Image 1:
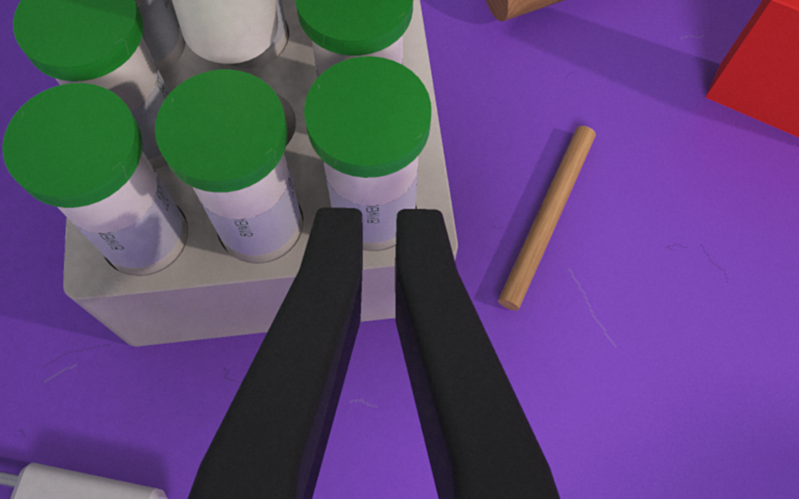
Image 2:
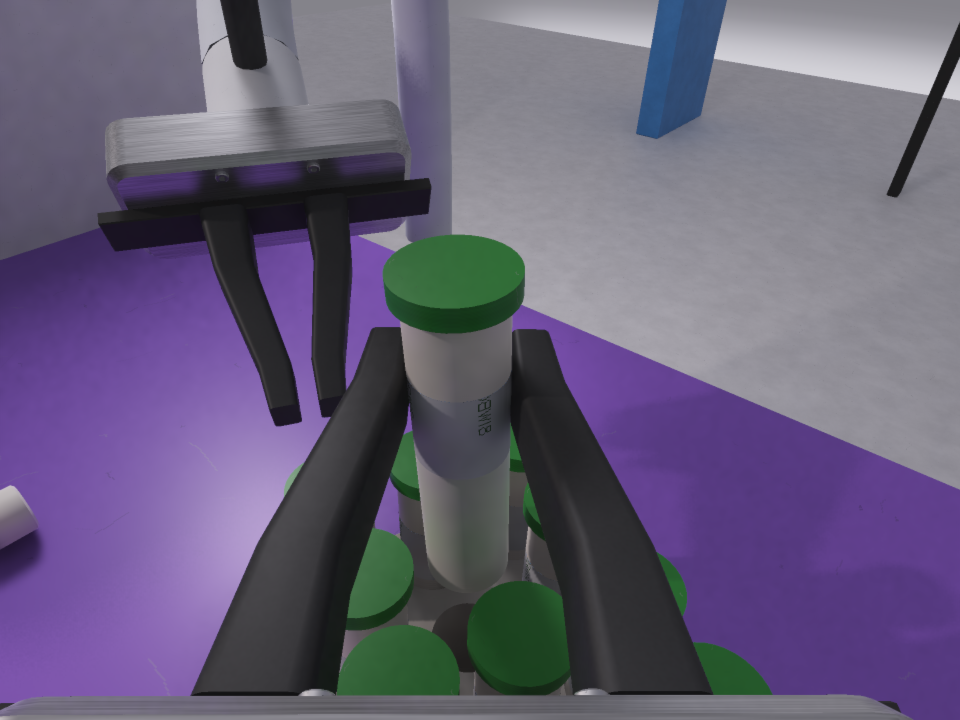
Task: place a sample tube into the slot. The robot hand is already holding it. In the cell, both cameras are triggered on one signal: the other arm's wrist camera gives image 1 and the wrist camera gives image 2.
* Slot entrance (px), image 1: [254, 124]
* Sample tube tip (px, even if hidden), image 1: [230, 26]
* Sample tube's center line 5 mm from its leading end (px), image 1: [227, 13]
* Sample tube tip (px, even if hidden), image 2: [467, 558]
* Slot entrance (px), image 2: [468, 636]
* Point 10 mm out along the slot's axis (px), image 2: [468, 620]
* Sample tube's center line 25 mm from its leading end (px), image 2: [465, 506]
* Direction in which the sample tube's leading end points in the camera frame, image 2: [0.02, 0.78, 0.63]
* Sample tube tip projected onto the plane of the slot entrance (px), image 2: [465, 640]
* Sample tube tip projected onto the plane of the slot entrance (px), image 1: [259, 120]
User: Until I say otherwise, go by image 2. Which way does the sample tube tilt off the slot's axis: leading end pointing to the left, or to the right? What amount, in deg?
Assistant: 2.7° right
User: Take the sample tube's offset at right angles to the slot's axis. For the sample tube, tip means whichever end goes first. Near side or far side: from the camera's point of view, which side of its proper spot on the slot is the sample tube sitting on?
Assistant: Near side
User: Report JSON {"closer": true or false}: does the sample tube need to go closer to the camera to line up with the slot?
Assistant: {"closer": false}
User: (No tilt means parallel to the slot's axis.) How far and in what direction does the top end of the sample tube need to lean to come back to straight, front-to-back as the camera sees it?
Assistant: 2.2° away from the camera
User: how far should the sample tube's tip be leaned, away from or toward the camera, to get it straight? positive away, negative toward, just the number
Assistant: -2.2°
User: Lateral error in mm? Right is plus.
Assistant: -1.0 mm
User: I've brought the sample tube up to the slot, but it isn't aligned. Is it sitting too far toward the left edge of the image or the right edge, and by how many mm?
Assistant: The left edge, 1.0 mm
